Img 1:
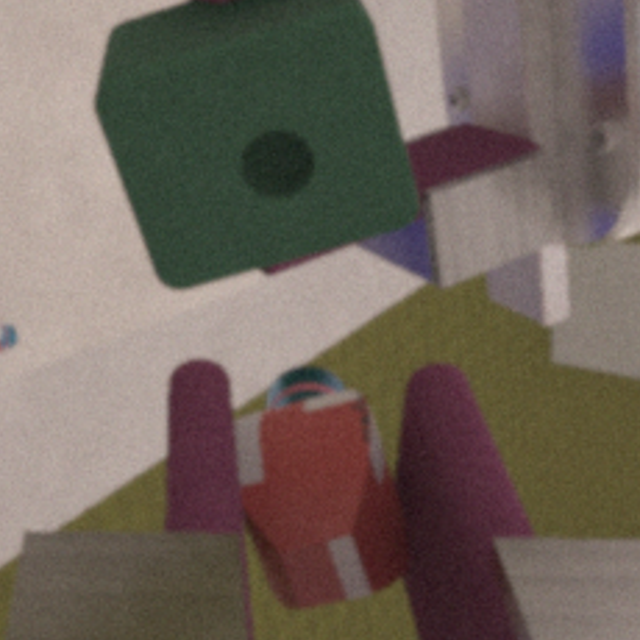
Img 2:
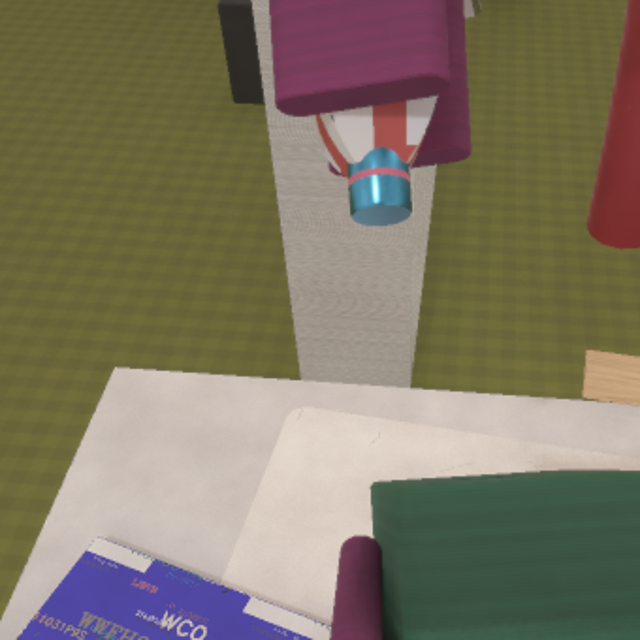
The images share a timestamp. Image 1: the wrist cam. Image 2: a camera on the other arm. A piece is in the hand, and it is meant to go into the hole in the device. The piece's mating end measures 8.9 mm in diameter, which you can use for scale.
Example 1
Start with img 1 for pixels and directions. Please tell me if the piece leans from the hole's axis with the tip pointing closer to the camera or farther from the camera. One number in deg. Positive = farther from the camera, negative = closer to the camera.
0

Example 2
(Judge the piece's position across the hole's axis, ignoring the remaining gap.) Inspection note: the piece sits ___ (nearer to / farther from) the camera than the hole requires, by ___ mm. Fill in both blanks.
Farther from, 12.7 mm

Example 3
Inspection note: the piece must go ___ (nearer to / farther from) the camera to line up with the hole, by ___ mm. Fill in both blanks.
Nearer to, 12.7 mm
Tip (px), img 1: (306, 396)
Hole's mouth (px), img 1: (276, 165)
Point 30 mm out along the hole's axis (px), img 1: (296, 263)
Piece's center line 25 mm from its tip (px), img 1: (322, 548)
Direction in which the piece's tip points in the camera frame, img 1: [0.04, -0.45, 0.89]
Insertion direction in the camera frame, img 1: [0.01, -0.44, 0.90]
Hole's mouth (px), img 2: (486, 477)
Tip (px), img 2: (381, 215)
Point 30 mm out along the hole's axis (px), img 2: (474, 265)
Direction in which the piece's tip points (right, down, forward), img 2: [0.07, 1.00, 0.00]
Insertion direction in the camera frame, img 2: [0.06, 1.00, 0.03]
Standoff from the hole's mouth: 38.2 mm
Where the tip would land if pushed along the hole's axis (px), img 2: (397, 482)
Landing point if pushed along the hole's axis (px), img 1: (280, 248)

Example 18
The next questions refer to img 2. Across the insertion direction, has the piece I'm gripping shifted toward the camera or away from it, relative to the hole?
It has shifted away from the camera.

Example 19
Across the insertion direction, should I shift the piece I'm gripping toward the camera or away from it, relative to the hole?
I should shift it toward the camera.
